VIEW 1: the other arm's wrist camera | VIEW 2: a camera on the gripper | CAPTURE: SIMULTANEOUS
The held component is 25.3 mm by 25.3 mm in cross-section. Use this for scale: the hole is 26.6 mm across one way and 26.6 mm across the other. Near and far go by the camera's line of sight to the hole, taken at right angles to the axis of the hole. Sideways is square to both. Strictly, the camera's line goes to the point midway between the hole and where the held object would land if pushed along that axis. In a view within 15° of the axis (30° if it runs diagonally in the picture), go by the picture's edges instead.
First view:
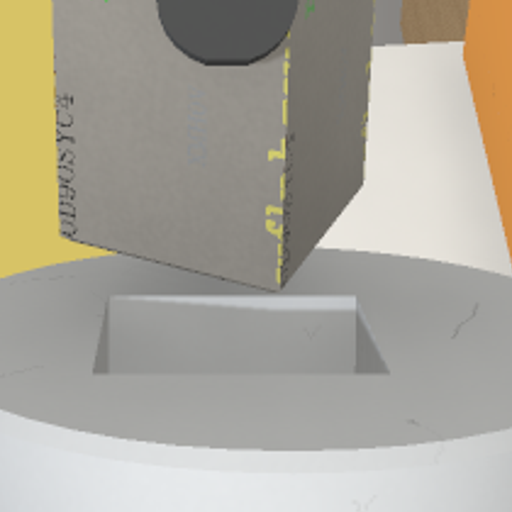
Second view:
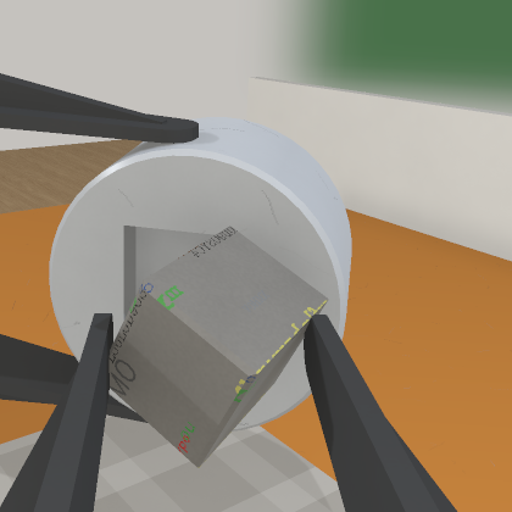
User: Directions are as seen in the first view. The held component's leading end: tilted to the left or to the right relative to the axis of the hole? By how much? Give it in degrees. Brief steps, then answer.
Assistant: Leading end at (216, 216)
10 mm back along its center line: (218, 135)
If it were straight, that would be at (216, 127)
The difference has a component of 1.3 px to the right
At about 9.2 px/mm, that's 1.3 / 9.2 = 0.1 mm
Its rear end leans asin(0.1 / 10) = 1° that way, so its leading end points to the left
So: Left, 1 deg
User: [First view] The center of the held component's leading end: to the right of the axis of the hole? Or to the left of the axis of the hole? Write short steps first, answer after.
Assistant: Leading end at (216, 216), hole at (236, 331)
Gap along the axis ≈ 7.5 mm
Pushed straight in, it lands at (216, 283)
Its miss has a component of 19.8 px to the left
Scale that way ≈ 9.56 px/mm
Offset = 19.8 / 9.56 = 2.1 mm
So: Left
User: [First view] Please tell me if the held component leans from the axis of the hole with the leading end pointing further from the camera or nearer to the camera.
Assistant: Further
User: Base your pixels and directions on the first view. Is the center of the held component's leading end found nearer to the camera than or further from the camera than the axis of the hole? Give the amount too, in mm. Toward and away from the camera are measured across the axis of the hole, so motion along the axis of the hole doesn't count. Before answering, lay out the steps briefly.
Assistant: The first view: leading end at (216, 216), hole at (236, 331)
The second view: leading end at (254, 303), hole at (178, 285)
Let g be the gap along the axis, d the offset away from the first view's camera, and s the offset to the right in the first view
s ≈ -2.1 mm
In the first view it looks 12.5 mm out along the axis: 0.96 g + 0.28 d = 12.5
In the second view it looks 15.9 mm across the axis (right is positive): 0.89 d + 0.45 s = 15.9
Solving: g = 7.5 mm, d = 18.9 mm
So: Further, 18.9 mm
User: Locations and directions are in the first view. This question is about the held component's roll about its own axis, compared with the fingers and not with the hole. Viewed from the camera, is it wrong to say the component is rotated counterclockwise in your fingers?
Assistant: Yes
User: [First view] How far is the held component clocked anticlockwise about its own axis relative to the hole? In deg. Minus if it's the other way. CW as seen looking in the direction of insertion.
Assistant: -25
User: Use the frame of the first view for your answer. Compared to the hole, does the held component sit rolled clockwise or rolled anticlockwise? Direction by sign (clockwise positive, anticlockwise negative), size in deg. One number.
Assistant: 25
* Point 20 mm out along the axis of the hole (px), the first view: (237, 130)
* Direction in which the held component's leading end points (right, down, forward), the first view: [-0.01, 0.92, 0.40]
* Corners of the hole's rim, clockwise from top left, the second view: (123, 225), (236, 237), (233, 344), (124, 329)
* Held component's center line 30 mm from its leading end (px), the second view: (180, 367)
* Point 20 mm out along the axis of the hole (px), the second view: (153, 325)
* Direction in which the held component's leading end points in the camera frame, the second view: [0.52, -0.21, 0.83]
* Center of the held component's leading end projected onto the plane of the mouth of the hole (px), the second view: (259, 288)
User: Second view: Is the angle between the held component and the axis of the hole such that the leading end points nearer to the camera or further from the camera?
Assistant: Nearer
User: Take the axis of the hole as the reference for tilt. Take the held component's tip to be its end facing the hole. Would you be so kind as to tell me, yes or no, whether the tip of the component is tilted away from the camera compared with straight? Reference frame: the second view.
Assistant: No
